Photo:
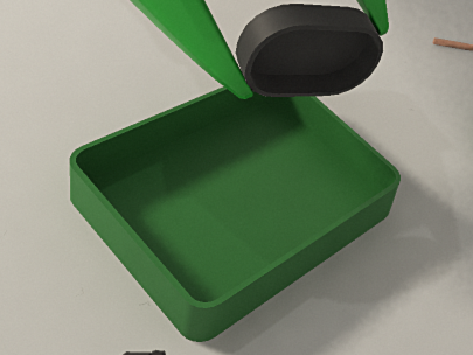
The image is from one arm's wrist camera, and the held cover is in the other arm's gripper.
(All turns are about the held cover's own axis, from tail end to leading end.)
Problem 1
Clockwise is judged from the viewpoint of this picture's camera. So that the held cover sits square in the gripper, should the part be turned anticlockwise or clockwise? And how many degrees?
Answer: anticlockwise, 30 deg

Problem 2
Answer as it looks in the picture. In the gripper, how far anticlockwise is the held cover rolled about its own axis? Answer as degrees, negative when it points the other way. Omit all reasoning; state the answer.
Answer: -30
